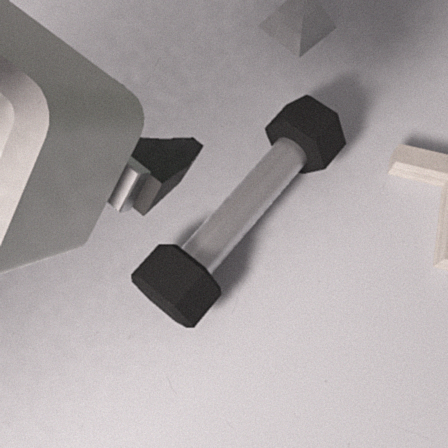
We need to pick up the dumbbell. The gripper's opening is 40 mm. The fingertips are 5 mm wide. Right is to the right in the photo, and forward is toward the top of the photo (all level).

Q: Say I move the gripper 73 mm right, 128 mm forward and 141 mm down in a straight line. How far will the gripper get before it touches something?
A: About 136 mm
